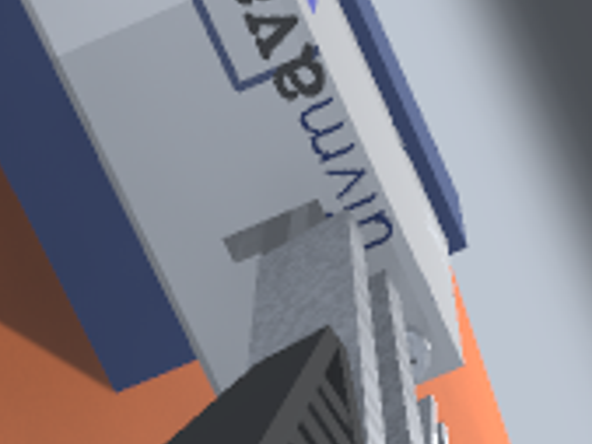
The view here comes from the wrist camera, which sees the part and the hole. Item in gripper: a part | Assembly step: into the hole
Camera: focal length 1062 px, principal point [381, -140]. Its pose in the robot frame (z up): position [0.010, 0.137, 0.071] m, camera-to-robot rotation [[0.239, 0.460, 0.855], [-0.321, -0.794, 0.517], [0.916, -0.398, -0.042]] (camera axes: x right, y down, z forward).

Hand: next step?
Tilt the part's rear end 3 degrees left and 2 degrees away from the camera, pivoting on its leading end. Turn it 6 degrees clockwise, as seen from its rear end. Shift the part 4 mm left and 1 mm toward the camera. Then slide it straight in.
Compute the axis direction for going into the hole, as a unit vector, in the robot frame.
[0.79, 0.61, 0.00]
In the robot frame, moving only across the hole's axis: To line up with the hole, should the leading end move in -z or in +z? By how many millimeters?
-z, 3 mm
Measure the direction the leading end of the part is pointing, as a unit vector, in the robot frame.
[0.79, 0.61, -0.07]
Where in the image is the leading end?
[328, 275]
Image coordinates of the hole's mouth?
[291, 263]
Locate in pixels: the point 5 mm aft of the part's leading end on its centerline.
[329, 298]
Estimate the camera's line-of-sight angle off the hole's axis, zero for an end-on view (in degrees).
28 degrees
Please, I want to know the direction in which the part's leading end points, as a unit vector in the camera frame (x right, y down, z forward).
[-0.07, -0.09, 0.99]
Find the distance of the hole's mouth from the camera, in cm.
12.4 cm
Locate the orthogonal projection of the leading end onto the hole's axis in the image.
[291, 266]
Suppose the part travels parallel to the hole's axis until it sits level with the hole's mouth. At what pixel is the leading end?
[329, 272]
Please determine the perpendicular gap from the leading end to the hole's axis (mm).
4 mm
